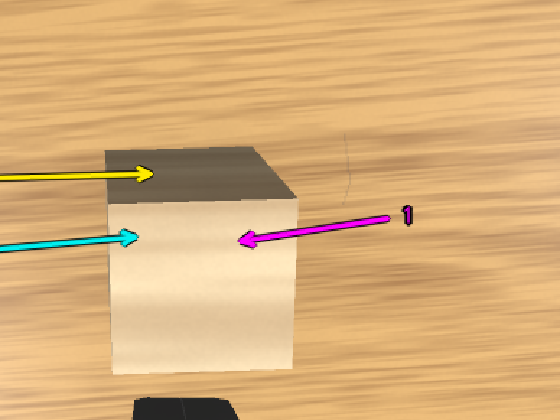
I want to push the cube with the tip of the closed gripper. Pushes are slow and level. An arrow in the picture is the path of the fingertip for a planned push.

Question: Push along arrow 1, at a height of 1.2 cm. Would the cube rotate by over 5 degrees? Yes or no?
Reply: No
